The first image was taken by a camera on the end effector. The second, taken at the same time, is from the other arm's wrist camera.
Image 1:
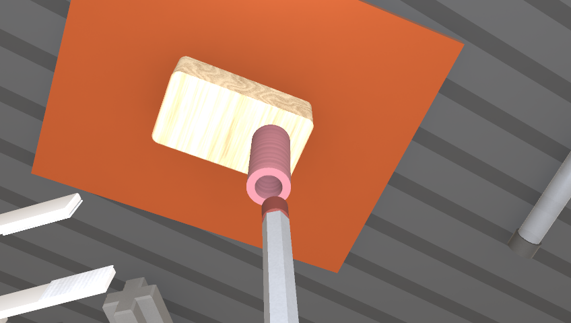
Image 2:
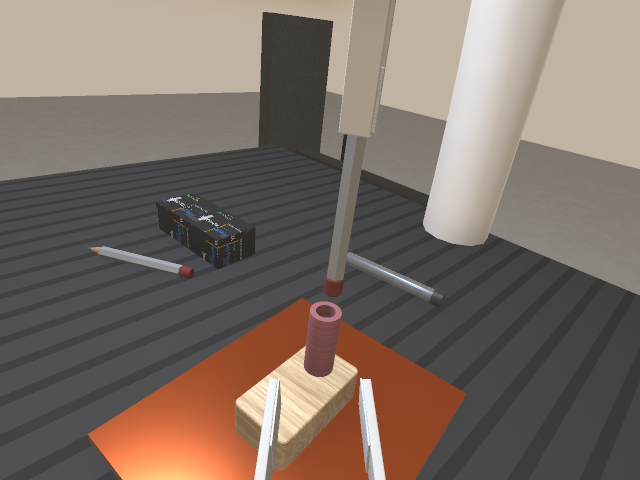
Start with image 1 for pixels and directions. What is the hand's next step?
Swing the grasped pencil's back end 2.7° to the left, pivoting on its leading end. Shift the grasped pencil 3 mm to the left and 2 mm toward the viewer. Then guide it straight in.
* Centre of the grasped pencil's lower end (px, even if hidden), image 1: (274, 206)
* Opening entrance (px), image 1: (268, 187)
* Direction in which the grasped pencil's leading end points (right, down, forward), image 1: [-0.05, -0.47, 0.88]
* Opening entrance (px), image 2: (325, 311)
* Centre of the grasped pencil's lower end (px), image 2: (332, 292)
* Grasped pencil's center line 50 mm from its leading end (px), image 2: (346, 206)
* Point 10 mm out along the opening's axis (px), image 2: (327, 296)
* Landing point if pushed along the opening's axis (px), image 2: (330, 309)
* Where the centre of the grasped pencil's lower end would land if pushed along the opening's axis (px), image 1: (275, 191)

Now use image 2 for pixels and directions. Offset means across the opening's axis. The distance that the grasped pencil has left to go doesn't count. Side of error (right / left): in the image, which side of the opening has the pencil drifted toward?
Right
